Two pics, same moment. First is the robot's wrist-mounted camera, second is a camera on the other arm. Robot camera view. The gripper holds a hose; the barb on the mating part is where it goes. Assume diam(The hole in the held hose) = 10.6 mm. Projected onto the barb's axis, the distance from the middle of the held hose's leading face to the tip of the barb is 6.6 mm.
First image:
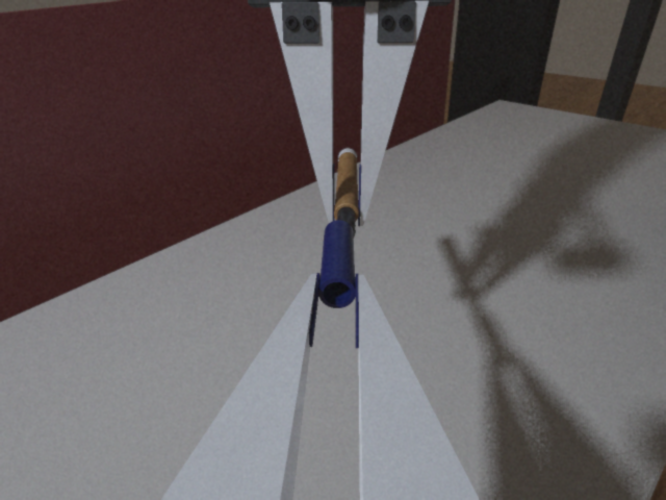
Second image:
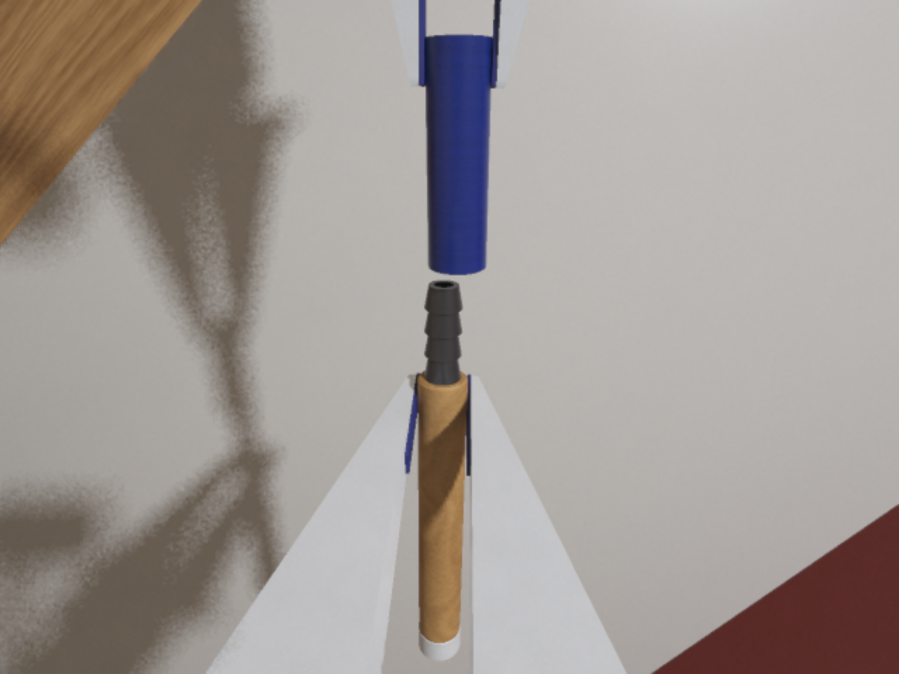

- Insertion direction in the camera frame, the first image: [0.04, -0.49, 0.87]
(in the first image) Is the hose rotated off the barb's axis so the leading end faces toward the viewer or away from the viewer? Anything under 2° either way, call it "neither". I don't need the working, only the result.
neither
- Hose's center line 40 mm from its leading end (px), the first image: [337, 279]
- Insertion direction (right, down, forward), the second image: [-0.02, 0.93, 0.38]
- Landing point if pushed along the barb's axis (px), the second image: [456, 292]
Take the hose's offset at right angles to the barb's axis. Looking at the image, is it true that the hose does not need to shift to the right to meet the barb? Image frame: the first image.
No
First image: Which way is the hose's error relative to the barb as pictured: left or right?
Left
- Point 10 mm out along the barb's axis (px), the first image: [345, 247]
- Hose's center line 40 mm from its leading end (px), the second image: [458, 86]
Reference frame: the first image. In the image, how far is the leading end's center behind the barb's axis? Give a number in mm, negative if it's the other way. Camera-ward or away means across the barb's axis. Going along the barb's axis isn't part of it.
-6
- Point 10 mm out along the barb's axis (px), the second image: [444, 246]
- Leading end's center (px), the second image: [457, 266]
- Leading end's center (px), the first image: [338, 232]
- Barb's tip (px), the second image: [443, 284]
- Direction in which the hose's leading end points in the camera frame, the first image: [0.03, -0.48, 0.88]
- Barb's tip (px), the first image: [345, 237]
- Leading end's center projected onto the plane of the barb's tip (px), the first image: [339, 226]
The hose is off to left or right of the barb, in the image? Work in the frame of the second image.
Right
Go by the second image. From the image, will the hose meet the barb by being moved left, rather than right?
Yes
